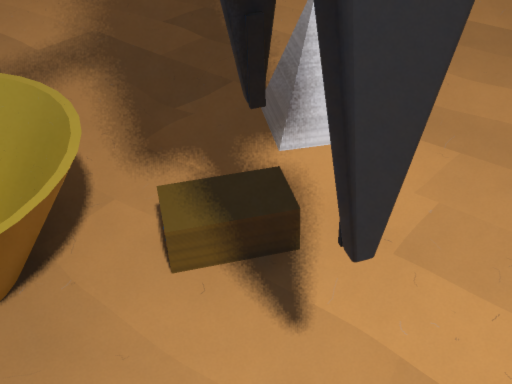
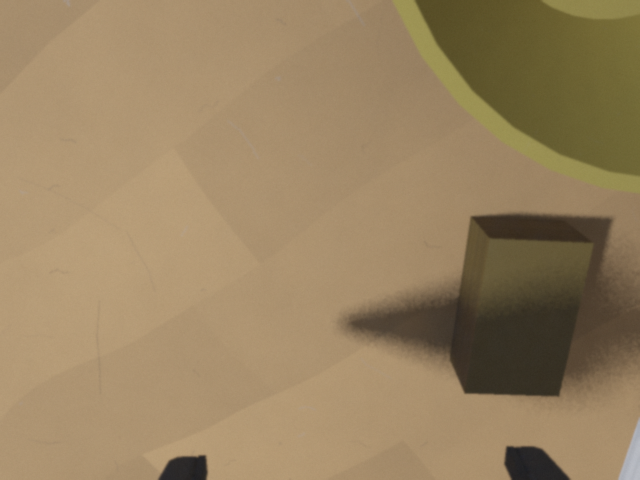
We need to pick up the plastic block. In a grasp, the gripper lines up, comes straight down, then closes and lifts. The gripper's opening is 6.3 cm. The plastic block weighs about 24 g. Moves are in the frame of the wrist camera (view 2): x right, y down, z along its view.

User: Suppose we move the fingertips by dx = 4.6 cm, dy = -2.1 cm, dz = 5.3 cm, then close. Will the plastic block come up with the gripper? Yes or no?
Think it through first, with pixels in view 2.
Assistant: Open fingertips: [394, 328] and [603, 323]
Their height above the table: 0.9 cm
Way in: clear.
The fingers overlap it by 1.1 cm from their tips.
Width at the pads: 2.8 cm
Once gripped, the pads press on it about 5° from head-on.
Weight: about 24 g
Center of mass: [514, 306], 0.7 cm horizontally from the middle of where it's gripped
The pads can hold that.
Answer: Yes
